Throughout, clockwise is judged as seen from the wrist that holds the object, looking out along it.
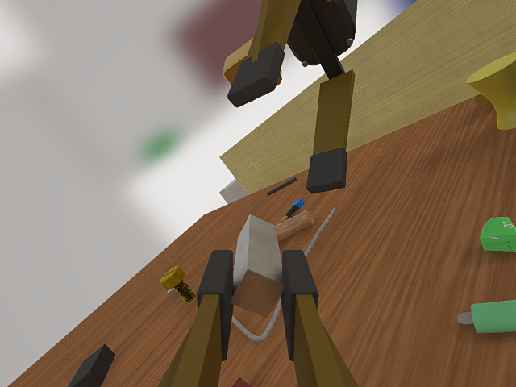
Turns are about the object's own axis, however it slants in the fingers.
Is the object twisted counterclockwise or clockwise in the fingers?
Clockwise
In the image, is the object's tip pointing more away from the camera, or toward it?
Away
